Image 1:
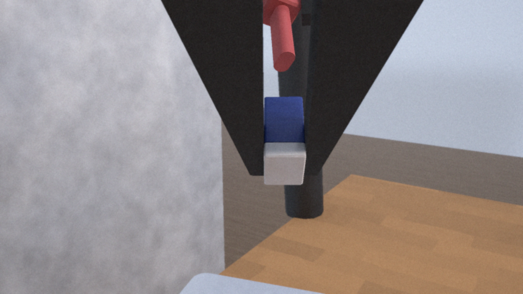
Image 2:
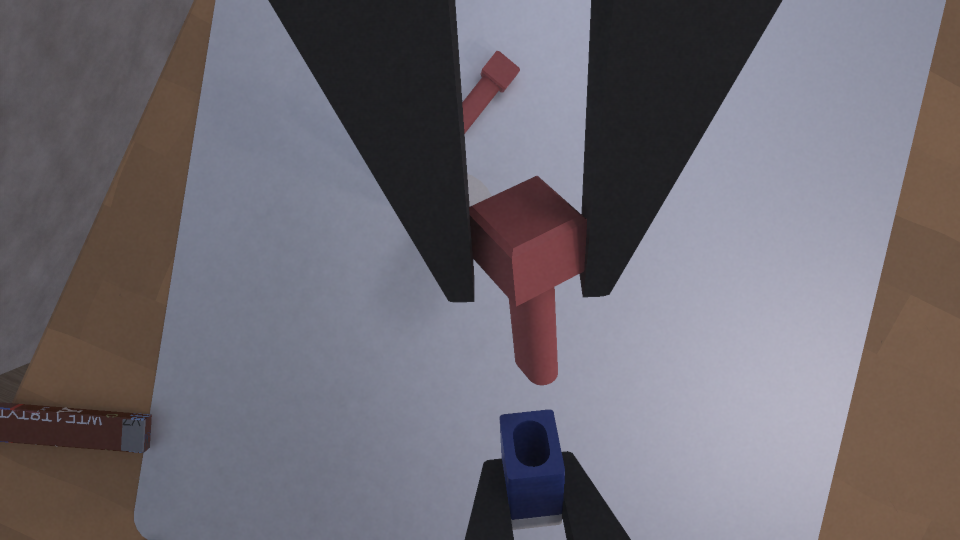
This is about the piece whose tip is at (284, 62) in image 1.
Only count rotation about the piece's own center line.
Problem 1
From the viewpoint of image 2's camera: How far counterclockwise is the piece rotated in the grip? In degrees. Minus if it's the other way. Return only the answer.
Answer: +30
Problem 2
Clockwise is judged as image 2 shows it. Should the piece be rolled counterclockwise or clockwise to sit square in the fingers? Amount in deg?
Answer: 30 degrees clockwise
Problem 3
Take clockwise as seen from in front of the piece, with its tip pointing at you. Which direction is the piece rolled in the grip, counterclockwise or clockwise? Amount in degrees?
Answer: 30 degrees clockwise
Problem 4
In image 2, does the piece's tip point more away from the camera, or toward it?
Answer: away
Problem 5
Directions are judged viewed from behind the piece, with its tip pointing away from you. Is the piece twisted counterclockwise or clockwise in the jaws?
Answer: counterclockwise
